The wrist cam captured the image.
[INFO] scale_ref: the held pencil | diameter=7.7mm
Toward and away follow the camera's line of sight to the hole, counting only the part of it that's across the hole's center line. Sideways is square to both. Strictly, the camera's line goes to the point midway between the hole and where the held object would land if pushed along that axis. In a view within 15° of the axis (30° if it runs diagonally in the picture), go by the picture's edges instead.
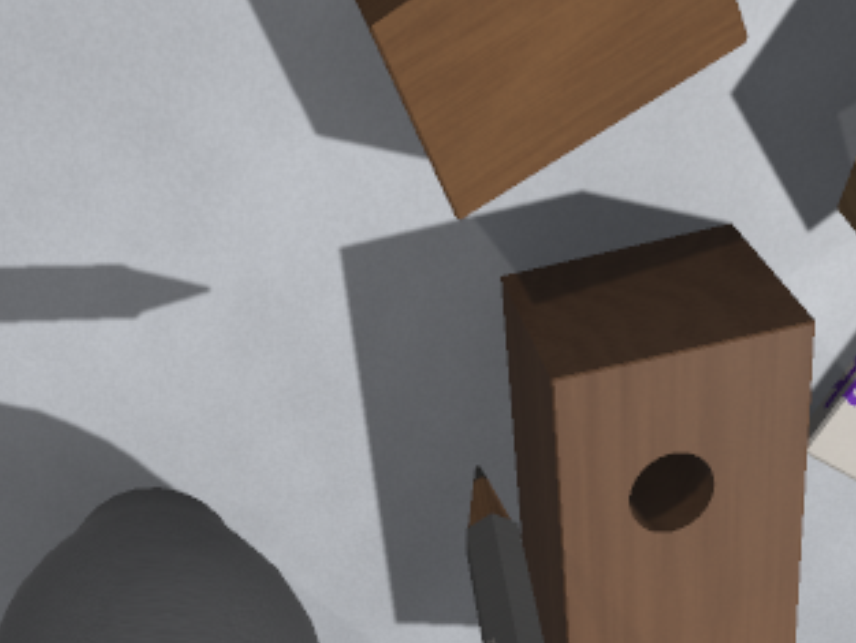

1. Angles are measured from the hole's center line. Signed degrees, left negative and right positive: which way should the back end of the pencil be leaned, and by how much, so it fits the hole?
+5°

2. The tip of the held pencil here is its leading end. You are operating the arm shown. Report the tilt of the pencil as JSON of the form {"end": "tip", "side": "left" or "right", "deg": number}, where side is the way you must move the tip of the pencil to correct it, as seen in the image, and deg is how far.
{"end": "tip", "side": "left", "deg": 5}

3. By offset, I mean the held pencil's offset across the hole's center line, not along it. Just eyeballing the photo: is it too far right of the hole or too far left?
It's too far left.

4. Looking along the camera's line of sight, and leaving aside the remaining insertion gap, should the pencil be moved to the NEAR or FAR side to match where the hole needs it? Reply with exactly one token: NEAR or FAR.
FAR

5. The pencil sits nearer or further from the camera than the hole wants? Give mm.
Nearer, 25.3 mm.

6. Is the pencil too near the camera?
Yes

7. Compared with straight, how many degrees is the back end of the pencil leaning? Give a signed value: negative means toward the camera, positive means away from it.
+4°
